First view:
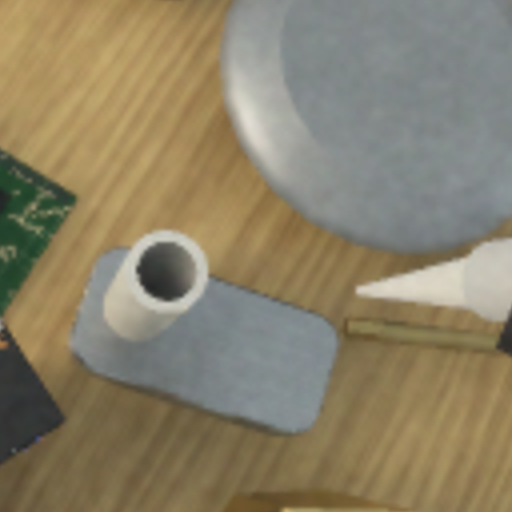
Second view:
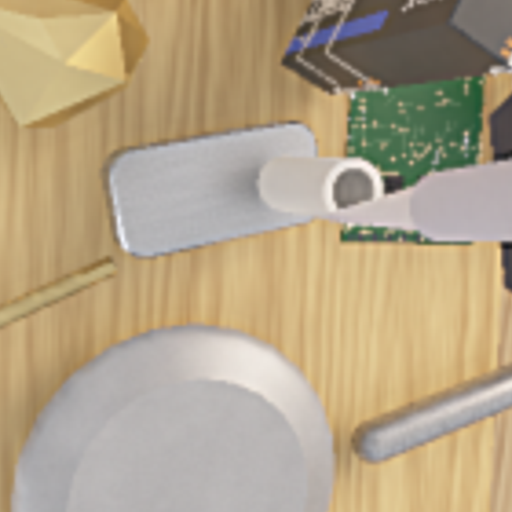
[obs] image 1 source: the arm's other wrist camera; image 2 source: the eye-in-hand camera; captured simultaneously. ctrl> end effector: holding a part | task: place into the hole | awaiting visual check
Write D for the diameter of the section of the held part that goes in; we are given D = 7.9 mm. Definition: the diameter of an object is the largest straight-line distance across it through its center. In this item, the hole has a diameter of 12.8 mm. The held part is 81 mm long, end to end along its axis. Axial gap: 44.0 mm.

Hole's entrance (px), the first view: (167, 271)
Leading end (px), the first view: (360, 290)
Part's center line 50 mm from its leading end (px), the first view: (510, 280)
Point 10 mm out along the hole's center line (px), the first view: (175, 261)
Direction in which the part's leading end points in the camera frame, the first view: [-0.26, 0.03, 0.96]
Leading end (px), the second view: (330, 216)
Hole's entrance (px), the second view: (353, 191)
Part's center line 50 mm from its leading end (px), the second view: (451, 205)
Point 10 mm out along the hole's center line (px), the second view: (371, 193)
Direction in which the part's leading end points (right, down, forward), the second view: [-0.26, 0.03, 0.96]
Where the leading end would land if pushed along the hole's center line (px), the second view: (253, 202)
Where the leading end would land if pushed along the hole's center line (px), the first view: (289, 326)
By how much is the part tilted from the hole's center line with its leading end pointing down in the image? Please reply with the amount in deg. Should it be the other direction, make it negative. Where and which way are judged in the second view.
6
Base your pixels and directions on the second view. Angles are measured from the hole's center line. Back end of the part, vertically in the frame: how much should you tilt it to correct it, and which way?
6°, down
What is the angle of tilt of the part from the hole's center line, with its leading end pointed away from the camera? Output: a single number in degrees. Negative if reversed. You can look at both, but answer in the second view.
6
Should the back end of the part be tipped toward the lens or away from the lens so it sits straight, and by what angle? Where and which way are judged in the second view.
Away from the lens, 6°
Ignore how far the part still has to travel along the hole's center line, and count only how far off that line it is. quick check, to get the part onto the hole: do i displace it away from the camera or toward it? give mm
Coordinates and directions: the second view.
away from the camera, 27.7 mm
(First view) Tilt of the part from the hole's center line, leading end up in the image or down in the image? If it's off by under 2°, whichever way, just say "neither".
Up
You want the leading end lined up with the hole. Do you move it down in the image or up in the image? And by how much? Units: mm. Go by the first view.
Up, 10.8 mm
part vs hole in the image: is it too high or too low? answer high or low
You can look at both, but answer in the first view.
low
